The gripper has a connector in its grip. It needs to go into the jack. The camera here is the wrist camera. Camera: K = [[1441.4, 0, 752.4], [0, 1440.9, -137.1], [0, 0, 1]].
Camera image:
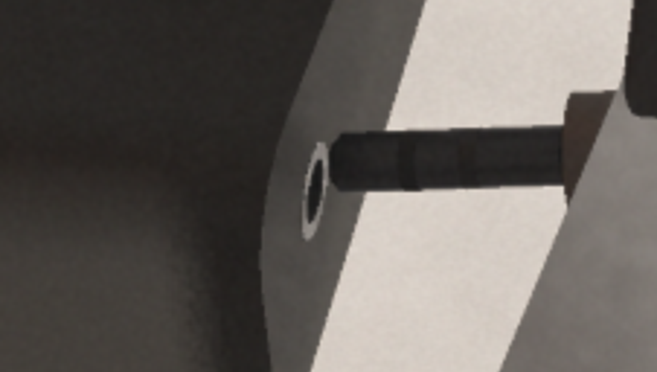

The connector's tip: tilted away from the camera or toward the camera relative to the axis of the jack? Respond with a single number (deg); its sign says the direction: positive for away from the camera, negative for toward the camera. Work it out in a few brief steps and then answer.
If it were straight, the connector would be seen about 78° from end-on
It's seen about 71° from end-on
Its tail end leans 78 - 71 = 7° toward the camera, so its tip points away from the camera
Answer: 7
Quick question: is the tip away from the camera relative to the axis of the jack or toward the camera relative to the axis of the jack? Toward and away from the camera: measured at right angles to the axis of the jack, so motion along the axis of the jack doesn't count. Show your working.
Tip at (334, 162), jack at (314, 190)
Gap along the axis ≈ 1.3 mm
Pushed straight in, it lands at (311, 160)
Its miss has a component of 7.0 px toward the camera
Scale that way ≈ 3.79 px/mm
Offset = 7.0 / 3.79 = 1.8 mm
Answer: toward
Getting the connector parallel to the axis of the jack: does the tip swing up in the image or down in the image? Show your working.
Tip at (334, 162)
10 mm back along its center line: (504, 157)
If it were straight, that would be at (506, 177)
The difference has a component of 19.8 px up in the image
At about 17.56 px/mm, that's 19.8 / 17.56 = 1.1 mm
Its tail end leans asin(1.1 / 10) = 6° that way, so its tip points down in the image
Answer: up
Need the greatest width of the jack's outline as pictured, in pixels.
66
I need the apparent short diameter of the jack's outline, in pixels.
14
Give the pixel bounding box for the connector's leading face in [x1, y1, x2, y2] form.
[327, 141, 341, 184]
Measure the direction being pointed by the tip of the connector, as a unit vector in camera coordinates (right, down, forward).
[-1.00, 0.04, 0.04]
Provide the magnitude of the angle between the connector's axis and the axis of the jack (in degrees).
10
